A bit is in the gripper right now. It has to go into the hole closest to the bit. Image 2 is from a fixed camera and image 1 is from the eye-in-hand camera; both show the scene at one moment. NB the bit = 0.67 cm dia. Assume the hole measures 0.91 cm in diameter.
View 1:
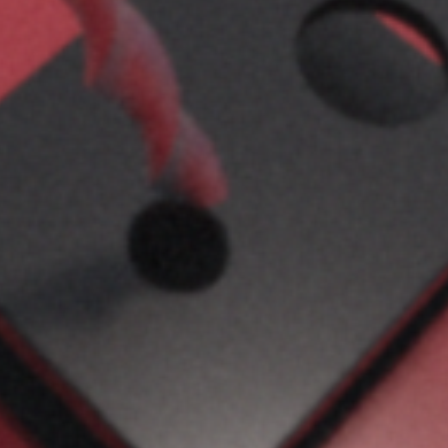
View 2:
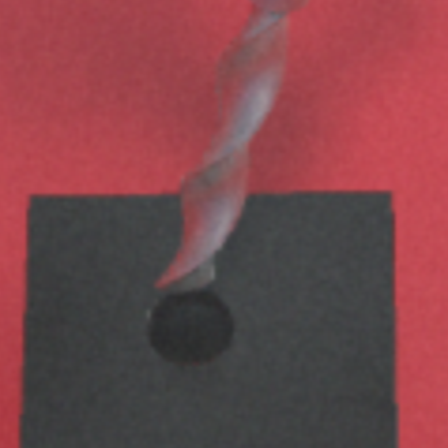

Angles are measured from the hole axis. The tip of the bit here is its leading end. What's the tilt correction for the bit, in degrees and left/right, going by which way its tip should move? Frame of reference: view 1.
20° left
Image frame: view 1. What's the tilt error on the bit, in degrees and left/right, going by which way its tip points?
20° right
